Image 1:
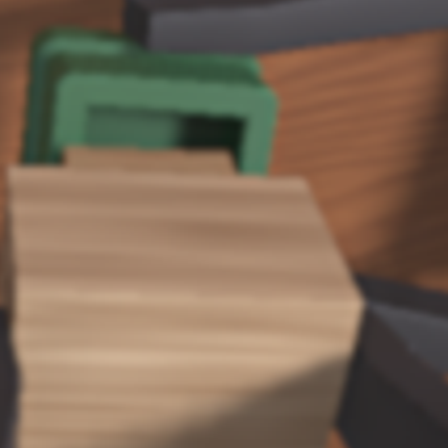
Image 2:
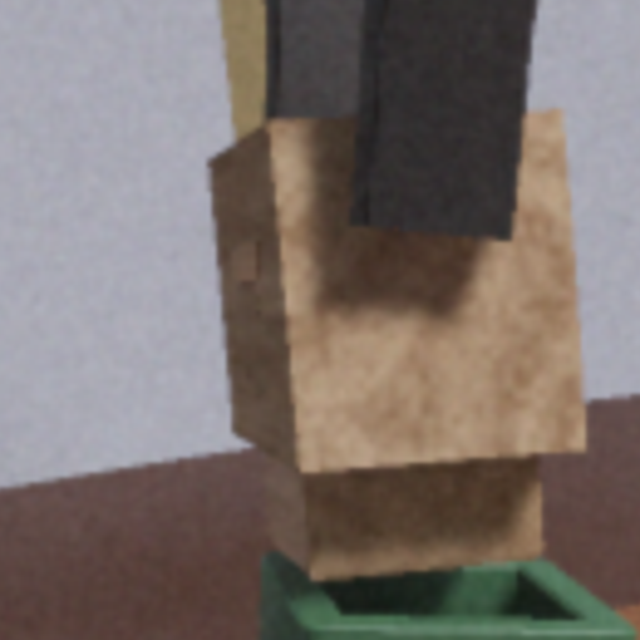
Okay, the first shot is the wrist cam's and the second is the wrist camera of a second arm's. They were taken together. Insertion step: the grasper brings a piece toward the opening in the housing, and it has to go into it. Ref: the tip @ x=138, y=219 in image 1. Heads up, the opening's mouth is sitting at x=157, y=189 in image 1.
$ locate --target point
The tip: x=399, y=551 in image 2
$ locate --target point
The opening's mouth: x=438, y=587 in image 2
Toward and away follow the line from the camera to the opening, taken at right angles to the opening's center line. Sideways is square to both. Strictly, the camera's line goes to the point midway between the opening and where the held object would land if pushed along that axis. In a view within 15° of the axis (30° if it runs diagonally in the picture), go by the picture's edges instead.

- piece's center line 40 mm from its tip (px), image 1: x=174, y=372
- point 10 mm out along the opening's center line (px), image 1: x=171, y=214
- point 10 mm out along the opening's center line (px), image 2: x=444, y=494
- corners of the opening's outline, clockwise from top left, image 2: x=306, y=559, x=517, y=564, x=584, y=619, x=344, y=614
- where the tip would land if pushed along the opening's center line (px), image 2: x=397, y=579
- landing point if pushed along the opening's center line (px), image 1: x=134, y=211

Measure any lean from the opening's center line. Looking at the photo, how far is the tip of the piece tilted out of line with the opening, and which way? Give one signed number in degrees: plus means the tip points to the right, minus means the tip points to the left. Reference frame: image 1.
6°

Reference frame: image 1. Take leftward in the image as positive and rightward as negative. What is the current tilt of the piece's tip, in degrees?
-6°

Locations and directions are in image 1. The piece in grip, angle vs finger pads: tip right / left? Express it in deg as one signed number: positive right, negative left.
3

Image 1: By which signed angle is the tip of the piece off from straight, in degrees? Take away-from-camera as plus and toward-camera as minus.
-4°

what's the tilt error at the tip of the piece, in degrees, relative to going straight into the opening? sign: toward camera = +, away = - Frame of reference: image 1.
+4°

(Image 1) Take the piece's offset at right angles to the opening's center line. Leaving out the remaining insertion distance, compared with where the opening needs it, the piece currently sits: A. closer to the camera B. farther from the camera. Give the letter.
B

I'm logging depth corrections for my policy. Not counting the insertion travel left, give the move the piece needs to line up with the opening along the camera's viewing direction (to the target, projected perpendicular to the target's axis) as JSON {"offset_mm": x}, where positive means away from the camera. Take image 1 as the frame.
{"offset_mm": -1.5}

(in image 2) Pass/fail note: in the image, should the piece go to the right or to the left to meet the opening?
To the right

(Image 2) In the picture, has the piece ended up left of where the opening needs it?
Yes
